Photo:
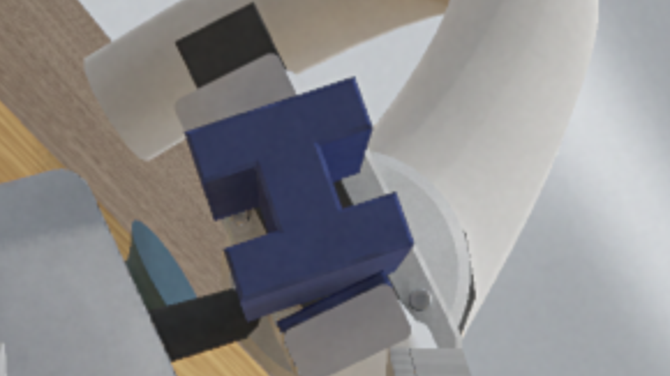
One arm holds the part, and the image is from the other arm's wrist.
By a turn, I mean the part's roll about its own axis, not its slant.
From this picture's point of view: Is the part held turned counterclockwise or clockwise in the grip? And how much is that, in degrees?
7° clockwise
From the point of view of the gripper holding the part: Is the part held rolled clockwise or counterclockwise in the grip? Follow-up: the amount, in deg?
7° counterclockwise
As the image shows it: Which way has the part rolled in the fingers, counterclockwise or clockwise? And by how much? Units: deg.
7° clockwise
